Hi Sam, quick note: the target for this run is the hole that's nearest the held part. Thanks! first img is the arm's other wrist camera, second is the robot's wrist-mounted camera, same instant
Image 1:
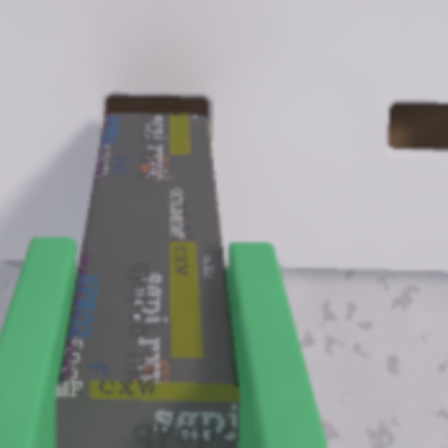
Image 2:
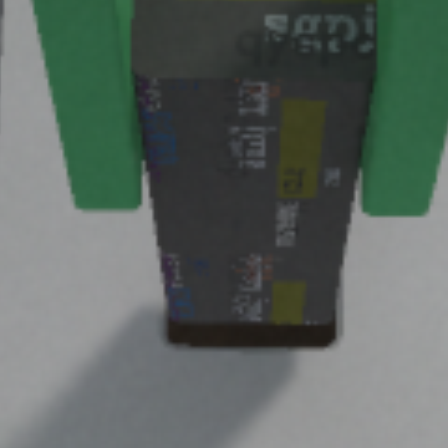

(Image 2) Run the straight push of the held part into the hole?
Yes. It's lined up and straight, so push it straight in.

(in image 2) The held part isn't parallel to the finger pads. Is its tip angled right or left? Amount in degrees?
0 deg
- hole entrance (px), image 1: [156, 121]
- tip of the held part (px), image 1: [155, 137]
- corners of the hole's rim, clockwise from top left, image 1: [103, 95], [210, 98], [208, 148], [102, 145]
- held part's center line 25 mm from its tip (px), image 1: [154, 201]
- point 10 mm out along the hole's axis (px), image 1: [155, 143]
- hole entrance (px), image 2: [251, 305]
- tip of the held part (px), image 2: [251, 287]
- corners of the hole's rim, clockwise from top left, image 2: [166, 264], [336, 267], [336, 347], [164, 344]
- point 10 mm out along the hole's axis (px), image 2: [251, 282]
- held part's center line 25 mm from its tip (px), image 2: [252, 219]
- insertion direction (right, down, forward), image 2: [-0.01, 0.18, 0.98]
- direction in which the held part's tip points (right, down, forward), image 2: [-0.01, 0.18, 0.98]
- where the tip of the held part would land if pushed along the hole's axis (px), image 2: [250, 304]
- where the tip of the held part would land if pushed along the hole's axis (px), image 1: [156, 121]
